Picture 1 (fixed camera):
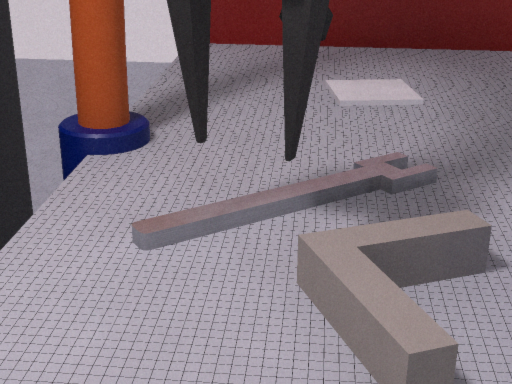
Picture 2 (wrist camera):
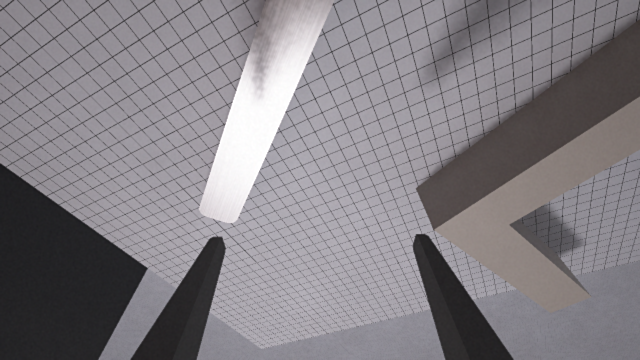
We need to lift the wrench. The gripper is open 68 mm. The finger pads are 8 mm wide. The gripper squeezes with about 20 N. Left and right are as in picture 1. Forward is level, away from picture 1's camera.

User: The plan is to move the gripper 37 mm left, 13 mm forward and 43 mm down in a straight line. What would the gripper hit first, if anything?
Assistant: Nothing
